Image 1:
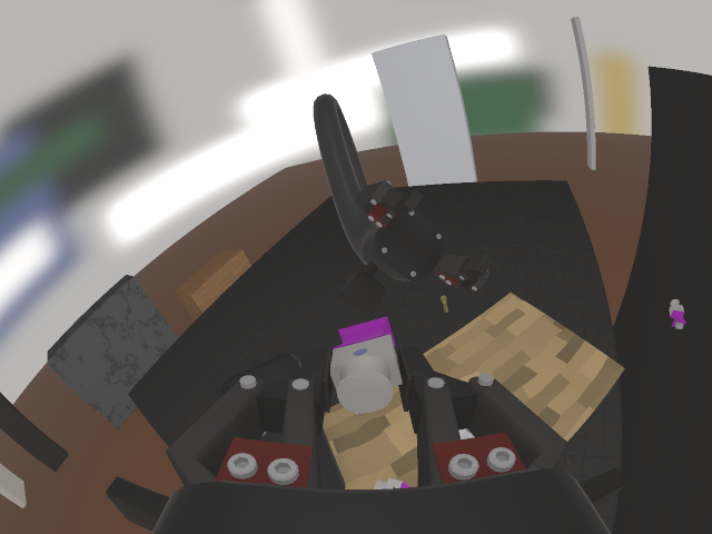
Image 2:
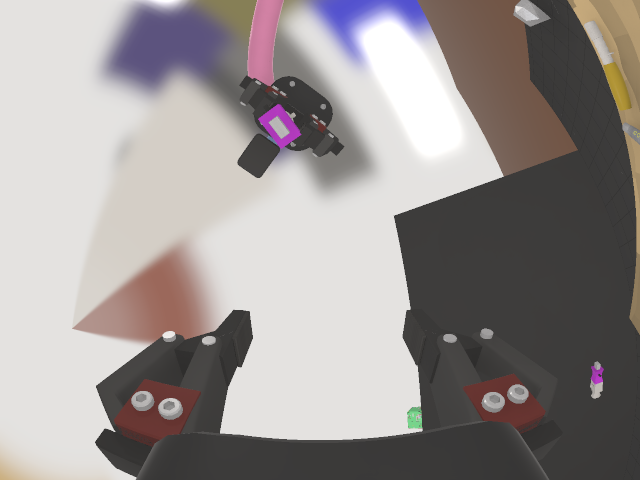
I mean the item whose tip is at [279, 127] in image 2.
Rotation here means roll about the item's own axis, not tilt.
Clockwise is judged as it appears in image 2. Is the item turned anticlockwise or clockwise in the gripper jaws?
Clockwise
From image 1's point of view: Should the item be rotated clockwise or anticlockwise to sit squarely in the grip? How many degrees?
17 degrees clockwise
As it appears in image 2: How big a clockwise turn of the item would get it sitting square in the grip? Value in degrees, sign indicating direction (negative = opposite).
-17
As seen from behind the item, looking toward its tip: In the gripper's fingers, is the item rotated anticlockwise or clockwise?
Anticlockwise
